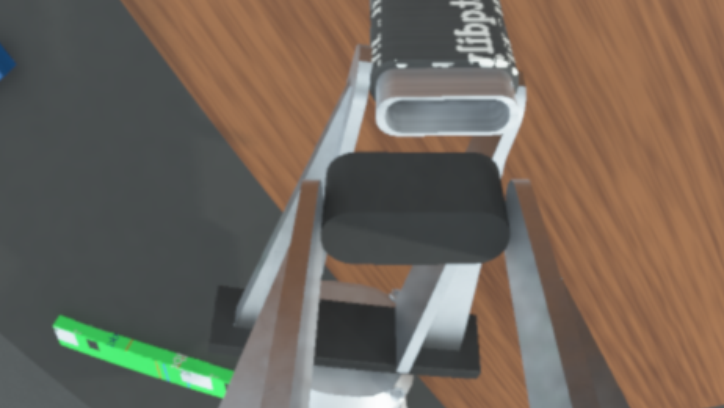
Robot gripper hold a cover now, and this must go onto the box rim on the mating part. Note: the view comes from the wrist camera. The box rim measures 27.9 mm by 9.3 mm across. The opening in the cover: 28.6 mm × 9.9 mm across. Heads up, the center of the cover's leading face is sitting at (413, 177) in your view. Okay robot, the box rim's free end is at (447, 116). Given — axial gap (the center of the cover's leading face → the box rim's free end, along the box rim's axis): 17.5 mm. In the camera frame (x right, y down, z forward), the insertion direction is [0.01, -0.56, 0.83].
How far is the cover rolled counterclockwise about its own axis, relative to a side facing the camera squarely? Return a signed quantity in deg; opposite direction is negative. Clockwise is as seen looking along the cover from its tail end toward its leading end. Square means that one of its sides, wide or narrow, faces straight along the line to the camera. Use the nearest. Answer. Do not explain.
-4

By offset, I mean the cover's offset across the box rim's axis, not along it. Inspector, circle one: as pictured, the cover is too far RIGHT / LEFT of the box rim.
Left

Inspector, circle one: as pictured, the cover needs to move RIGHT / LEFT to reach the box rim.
Right

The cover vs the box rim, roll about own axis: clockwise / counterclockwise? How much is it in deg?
clockwise, 1°
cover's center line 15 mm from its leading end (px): (415, 238)
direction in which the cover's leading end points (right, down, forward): [0.01, -0.56, 0.83]
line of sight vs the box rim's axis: 37°
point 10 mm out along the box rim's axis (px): (451, 148)
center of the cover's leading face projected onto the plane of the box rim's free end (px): (410, 118)
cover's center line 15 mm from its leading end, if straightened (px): (415, 238)
